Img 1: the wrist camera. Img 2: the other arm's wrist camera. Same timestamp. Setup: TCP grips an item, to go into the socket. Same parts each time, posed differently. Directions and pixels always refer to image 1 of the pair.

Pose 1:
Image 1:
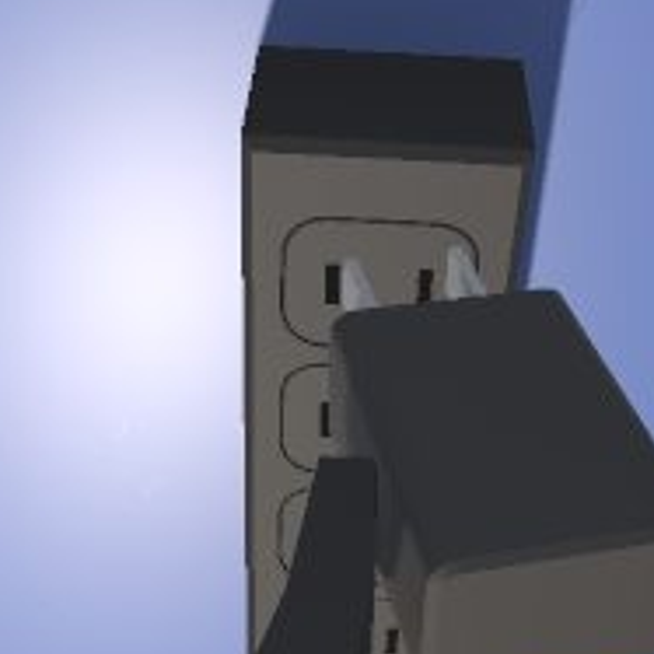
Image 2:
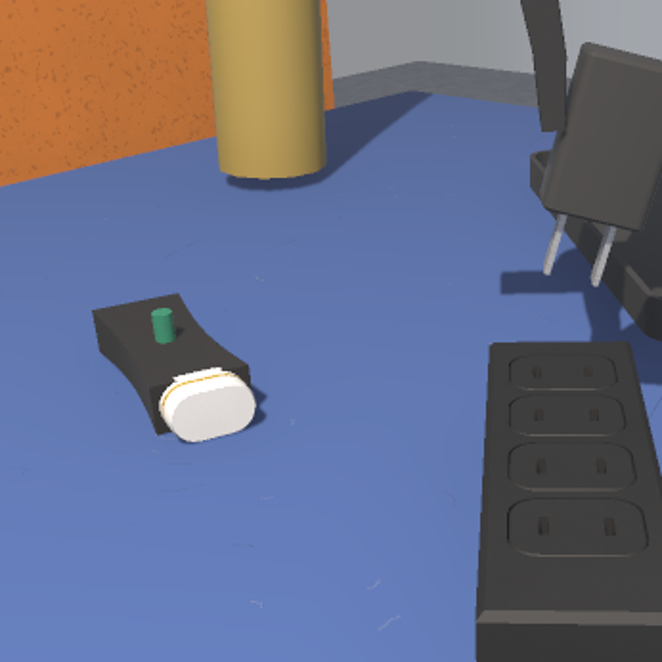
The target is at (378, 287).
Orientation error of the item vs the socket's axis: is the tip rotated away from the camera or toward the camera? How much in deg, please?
0°
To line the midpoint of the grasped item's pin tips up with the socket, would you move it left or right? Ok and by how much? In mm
left, 2.8 mm
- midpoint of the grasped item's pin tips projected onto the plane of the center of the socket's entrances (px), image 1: (401, 189)
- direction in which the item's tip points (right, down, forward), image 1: [-0.24, -0.61, 0.75]

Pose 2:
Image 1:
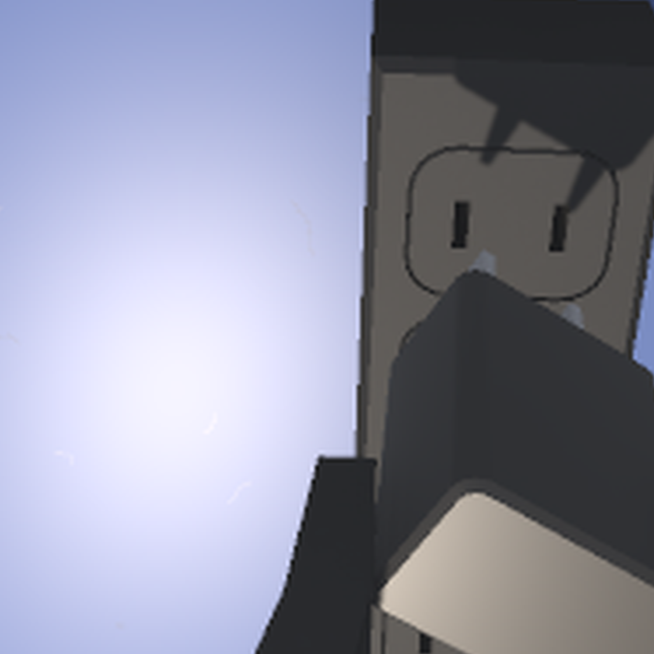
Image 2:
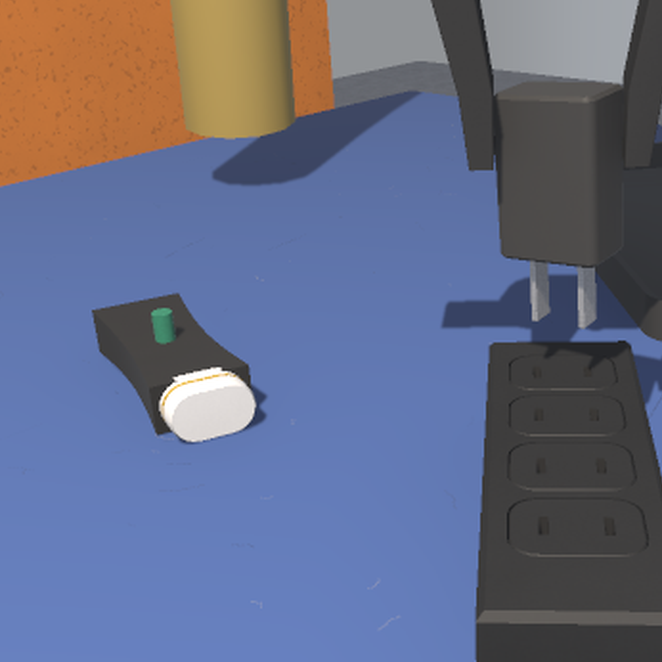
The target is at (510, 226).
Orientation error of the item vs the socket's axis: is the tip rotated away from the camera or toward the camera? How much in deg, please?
away, 1°
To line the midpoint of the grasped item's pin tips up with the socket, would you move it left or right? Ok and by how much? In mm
right, 0.5 mm
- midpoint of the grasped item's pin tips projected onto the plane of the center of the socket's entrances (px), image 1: (508, 241)
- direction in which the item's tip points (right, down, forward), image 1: [0.07, -0.55, 0.83]
